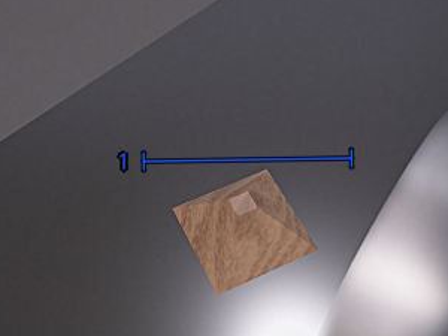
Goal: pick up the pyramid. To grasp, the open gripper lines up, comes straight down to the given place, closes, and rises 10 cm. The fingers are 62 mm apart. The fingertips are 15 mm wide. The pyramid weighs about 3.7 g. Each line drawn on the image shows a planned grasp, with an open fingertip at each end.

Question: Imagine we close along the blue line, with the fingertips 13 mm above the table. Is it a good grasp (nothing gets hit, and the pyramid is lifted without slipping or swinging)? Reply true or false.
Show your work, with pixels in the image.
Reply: Open fingertips: [143, 161] and [351, 158]
Way in: clear.
Between the pads: nothing. They close 3 mm short of it.
Answer: false
